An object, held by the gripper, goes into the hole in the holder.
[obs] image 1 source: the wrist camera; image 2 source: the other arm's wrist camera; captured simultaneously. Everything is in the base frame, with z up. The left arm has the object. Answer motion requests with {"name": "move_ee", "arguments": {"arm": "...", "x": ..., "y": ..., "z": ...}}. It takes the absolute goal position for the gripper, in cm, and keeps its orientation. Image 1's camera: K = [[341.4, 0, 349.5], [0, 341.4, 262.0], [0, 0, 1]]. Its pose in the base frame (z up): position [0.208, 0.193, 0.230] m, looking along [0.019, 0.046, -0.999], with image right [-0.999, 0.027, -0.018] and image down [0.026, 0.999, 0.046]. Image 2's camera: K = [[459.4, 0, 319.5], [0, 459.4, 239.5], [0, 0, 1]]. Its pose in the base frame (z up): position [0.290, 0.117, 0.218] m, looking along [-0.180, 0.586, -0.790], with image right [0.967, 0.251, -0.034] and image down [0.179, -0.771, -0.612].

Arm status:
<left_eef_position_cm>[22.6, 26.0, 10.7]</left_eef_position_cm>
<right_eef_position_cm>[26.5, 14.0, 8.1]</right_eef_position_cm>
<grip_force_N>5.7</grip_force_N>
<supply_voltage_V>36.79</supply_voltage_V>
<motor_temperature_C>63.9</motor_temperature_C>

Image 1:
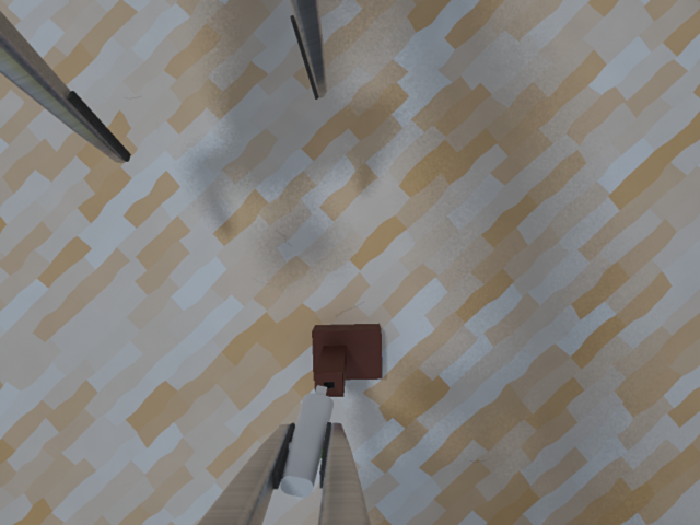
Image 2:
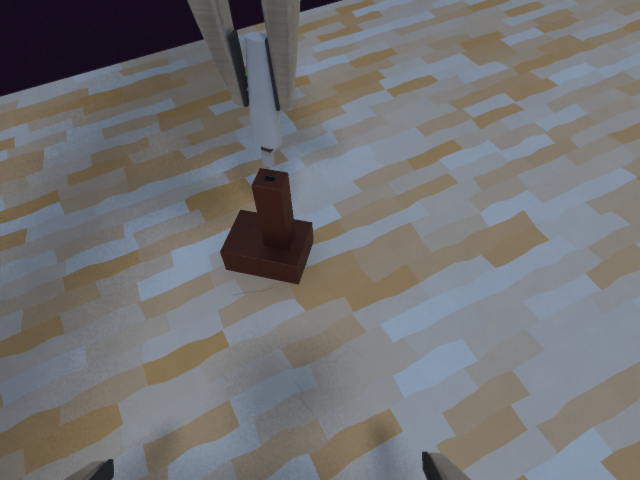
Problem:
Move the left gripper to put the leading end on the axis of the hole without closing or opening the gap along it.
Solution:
{"name": "move_ee", "arguments": {"arm": "left", "x": 22.4, "y": 26.4, "z": 10.7}}
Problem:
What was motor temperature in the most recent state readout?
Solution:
63.9 C
